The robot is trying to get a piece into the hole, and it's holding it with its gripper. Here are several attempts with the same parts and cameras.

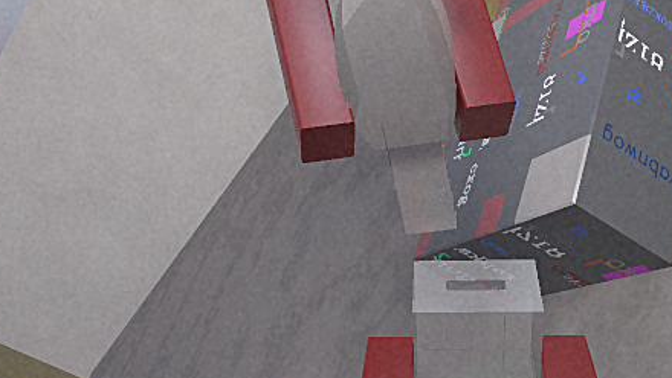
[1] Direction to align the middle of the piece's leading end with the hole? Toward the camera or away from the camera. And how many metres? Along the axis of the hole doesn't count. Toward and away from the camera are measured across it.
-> Toward, 0.006 m
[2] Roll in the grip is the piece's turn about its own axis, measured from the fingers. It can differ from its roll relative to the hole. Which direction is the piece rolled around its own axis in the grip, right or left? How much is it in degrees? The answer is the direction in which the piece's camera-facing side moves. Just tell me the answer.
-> Left, 15°
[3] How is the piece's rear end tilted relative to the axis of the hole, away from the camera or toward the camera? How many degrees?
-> 0°
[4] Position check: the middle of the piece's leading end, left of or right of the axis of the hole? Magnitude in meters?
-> Left, 0.008 m
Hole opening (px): (476, 285)
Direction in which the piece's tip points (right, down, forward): [0.17, 0.87, 0.46]

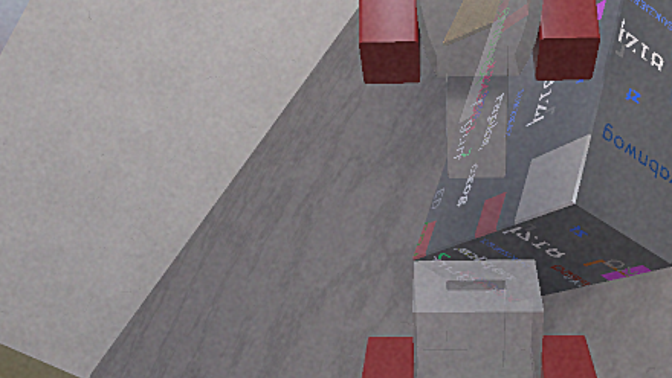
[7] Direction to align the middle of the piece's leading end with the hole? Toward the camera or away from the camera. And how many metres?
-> 0.000 m
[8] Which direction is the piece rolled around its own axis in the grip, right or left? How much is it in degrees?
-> 0°
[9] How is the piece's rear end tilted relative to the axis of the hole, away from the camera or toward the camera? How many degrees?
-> 0°
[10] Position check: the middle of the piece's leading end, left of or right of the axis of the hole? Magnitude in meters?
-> 0.000 m
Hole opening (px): (476, 285)
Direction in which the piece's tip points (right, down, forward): [0.03, 0.89, 0.46]

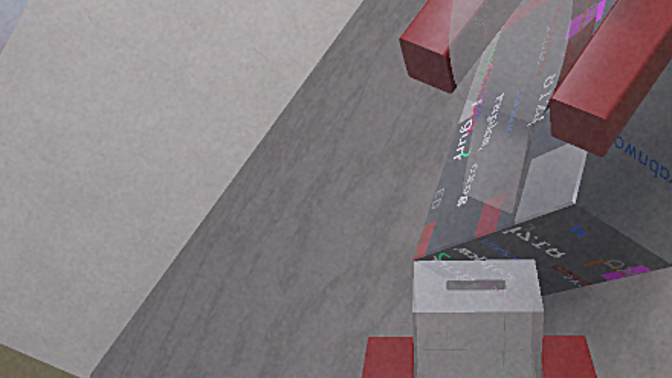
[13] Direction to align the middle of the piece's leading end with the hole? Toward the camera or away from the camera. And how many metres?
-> 0.000 m
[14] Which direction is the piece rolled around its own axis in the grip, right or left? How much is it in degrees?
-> Right, 4°
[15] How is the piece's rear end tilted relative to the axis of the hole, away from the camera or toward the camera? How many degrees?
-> Toward, 4°
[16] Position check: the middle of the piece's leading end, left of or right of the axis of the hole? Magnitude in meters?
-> Right, 0.002 m
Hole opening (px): (476, 285)
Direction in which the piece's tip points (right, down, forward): [-0.10, 0.84, 0.53]

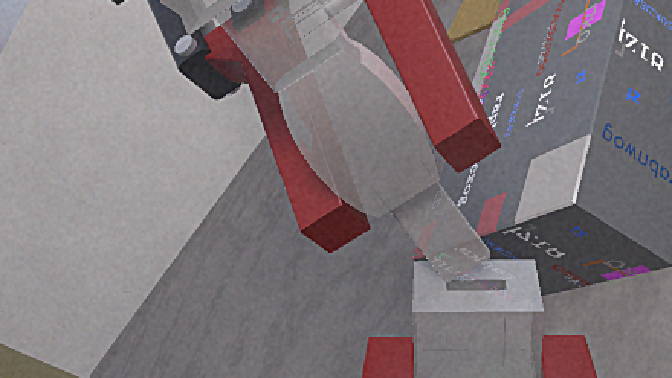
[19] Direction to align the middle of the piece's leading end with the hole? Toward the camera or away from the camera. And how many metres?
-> Toward, 0.002 m
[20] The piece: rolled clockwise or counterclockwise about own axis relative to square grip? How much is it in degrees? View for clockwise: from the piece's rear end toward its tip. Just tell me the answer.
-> 0°
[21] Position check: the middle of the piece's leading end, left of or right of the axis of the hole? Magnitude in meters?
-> Left, 0.001 m
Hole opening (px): (476, 285)
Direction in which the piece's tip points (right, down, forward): [0.55, 0.75, 0.37]
